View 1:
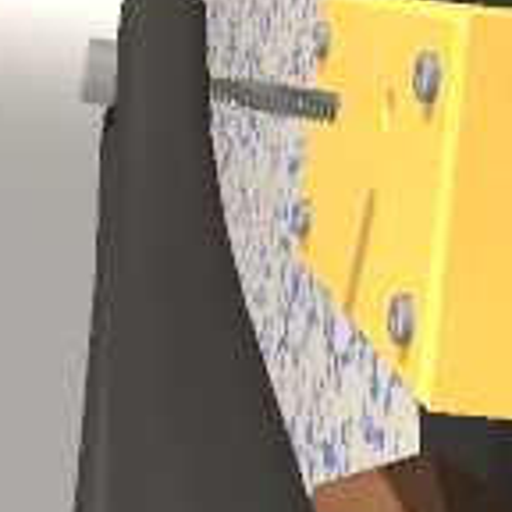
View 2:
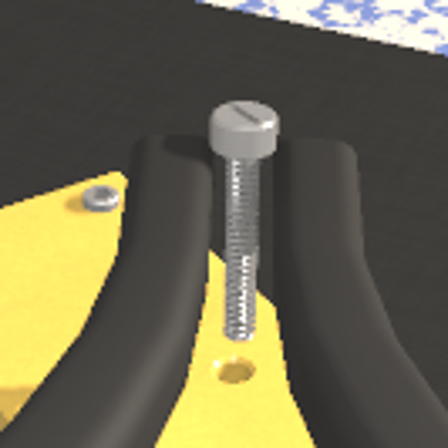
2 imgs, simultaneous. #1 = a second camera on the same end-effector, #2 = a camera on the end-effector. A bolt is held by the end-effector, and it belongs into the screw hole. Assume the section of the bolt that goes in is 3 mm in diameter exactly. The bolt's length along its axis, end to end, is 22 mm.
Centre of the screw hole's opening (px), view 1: [387, 110]
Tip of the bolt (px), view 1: [336, 107]
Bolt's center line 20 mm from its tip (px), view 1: [110, 73]
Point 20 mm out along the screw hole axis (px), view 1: [163, 86]
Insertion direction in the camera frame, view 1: [0.99, 0.11, 0.07]
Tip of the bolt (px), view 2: [239, 334]
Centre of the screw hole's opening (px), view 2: [233, 369]
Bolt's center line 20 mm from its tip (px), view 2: [243, 137]
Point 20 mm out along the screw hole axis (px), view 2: [237, 187]
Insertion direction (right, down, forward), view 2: [-0.02, 0.86, 0.51]
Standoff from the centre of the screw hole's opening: 4.8 mm
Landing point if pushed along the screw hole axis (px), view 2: [237, 375]
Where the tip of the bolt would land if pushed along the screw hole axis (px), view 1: [390, 113]
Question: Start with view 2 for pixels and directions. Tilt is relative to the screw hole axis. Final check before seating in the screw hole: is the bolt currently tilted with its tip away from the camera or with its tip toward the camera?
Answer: It is tilted with its tip 4° toward the camera.
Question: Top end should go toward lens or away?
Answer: toward
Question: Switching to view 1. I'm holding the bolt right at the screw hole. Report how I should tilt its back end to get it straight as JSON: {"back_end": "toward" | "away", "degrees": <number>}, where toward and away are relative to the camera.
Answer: {"back_end": "toward", "degrees": 3}
